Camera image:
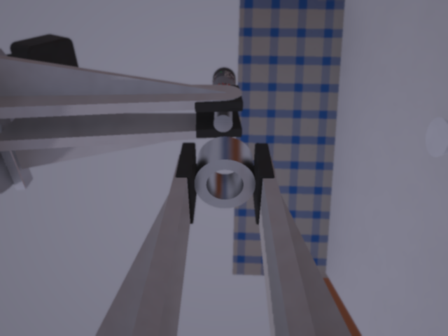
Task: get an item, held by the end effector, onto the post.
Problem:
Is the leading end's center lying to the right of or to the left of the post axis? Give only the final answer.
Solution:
Right
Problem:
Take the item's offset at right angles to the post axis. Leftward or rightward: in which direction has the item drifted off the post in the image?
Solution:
Rightward
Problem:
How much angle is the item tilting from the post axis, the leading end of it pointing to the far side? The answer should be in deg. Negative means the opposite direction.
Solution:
0
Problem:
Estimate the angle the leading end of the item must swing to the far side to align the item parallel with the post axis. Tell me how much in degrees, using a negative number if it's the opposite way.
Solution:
0
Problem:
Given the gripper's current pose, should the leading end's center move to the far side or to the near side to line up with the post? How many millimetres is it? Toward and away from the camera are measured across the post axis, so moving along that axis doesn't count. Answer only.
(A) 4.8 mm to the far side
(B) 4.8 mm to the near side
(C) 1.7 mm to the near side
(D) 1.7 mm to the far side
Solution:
B
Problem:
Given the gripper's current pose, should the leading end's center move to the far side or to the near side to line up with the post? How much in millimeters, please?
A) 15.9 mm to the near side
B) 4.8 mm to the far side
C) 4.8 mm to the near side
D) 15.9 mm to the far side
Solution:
C
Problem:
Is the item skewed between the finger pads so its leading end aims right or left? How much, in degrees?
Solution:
0°
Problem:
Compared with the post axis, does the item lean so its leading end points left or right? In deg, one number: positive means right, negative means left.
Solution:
0
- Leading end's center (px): (225, 160)
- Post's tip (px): (223, 123)
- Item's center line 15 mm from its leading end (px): (224, 180)
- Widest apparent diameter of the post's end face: 19 px
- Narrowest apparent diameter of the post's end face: 17 px
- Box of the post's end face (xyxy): [213, 115, 232, 132]
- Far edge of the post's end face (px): (223, 132)
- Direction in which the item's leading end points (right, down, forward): [0.01, -0.56, 0.83]
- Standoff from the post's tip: 26.2 mm
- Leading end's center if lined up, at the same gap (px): (222, 151)
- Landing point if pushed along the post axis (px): (225, 132)
